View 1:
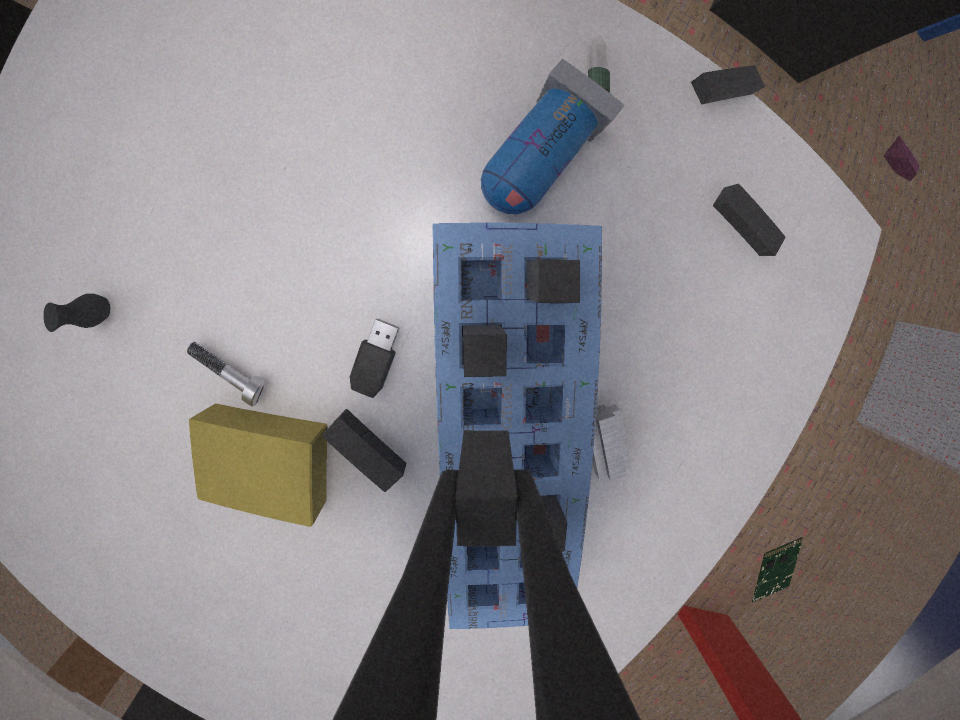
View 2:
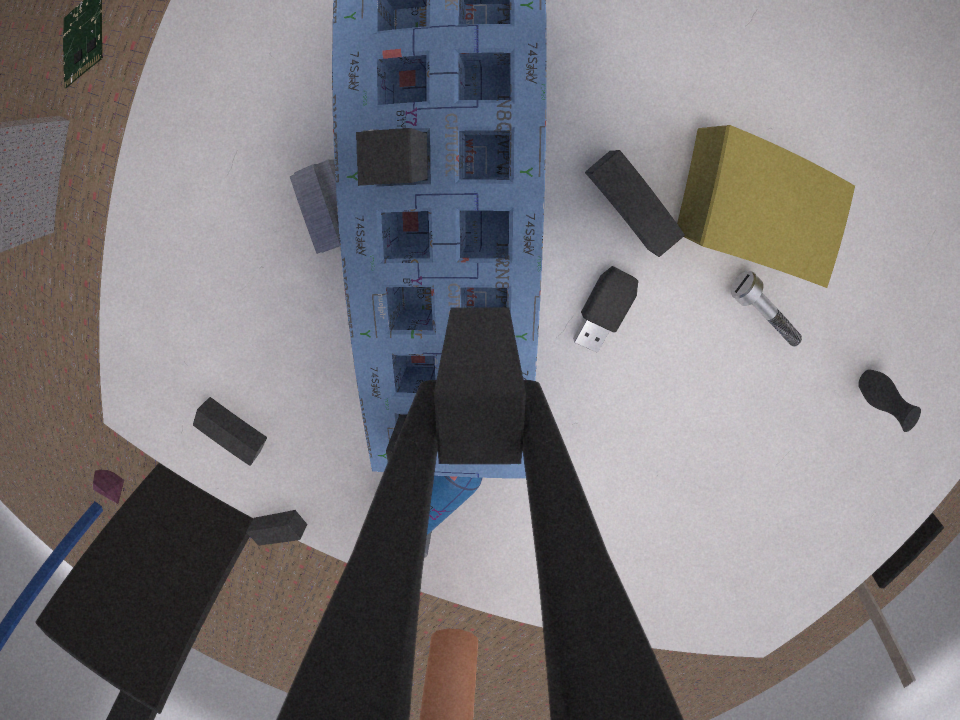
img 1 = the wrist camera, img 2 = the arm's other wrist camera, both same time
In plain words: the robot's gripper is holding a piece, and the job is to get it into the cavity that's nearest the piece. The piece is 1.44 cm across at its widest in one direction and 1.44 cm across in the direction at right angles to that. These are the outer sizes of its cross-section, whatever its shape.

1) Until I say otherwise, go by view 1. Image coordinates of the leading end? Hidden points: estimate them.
(486, 450)
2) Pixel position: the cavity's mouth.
(482, 407)
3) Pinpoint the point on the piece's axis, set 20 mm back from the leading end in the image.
(486, 479)
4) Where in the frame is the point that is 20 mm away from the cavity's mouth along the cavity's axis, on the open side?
(485, 425)
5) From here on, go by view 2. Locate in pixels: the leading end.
(479, 333)
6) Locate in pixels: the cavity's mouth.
(483, 311)
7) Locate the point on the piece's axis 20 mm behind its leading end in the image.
(479, 369)
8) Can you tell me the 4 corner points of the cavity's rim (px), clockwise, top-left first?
(460, 288), (507, 289), (506, 333), (461, 332)
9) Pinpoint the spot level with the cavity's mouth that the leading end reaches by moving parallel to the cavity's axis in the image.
(485, 296)
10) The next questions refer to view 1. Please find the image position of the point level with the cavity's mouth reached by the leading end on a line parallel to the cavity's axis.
(481, 419)
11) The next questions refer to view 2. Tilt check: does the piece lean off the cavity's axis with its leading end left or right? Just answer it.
left
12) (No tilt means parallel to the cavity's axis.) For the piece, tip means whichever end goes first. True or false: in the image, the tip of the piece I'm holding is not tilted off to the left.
False
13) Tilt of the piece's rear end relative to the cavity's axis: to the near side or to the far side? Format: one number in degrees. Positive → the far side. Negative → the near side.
-1
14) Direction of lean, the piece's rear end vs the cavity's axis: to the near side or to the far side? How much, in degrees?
1° to the near side
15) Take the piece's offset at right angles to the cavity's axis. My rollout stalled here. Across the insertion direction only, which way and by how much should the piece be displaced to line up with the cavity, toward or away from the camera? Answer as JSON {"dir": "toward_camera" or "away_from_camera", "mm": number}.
{"dir": "away_from_camera", "mm": 4.9}
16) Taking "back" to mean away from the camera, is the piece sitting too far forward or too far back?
too far forward
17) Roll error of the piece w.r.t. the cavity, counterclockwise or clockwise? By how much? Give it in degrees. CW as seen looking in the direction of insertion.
0°
